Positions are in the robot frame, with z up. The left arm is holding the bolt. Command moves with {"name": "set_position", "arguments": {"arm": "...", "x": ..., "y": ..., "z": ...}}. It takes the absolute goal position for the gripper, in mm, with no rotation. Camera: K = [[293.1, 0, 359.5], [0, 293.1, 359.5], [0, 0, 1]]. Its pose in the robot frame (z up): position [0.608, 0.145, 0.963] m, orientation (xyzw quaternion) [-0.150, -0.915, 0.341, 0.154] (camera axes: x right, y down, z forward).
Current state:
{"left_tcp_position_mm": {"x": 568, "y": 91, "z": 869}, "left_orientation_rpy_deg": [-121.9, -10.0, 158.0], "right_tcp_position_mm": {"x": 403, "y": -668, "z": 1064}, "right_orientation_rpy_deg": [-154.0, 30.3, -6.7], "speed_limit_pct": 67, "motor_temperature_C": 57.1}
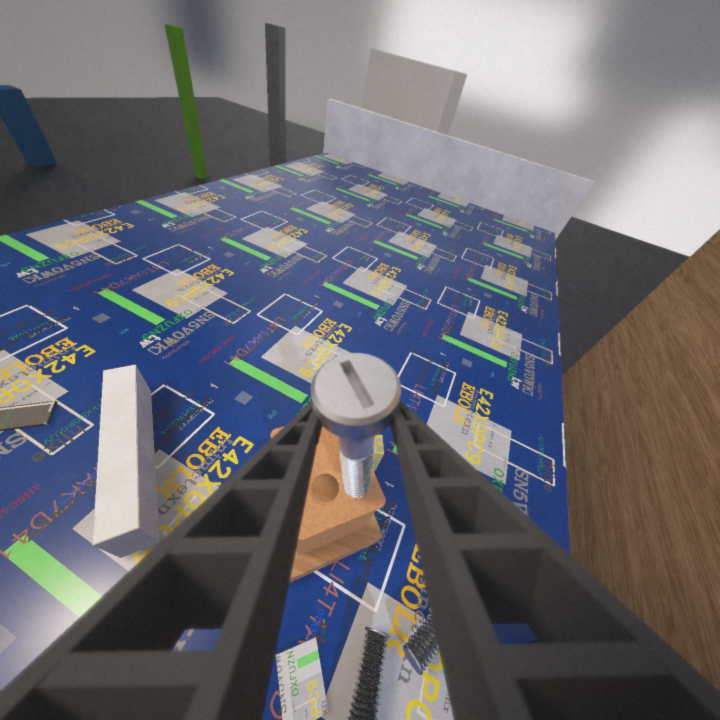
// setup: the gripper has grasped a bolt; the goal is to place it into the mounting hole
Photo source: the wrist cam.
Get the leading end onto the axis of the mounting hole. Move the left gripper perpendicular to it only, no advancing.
{"name": "set_position", "arguments": {"arm": "left", "x": 583, "y": 83, "z": 869}}
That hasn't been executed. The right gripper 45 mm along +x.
{"name": "set_position", "arguments": {"arm": "right", "x": 448, "y": -668, "z": 1064}}
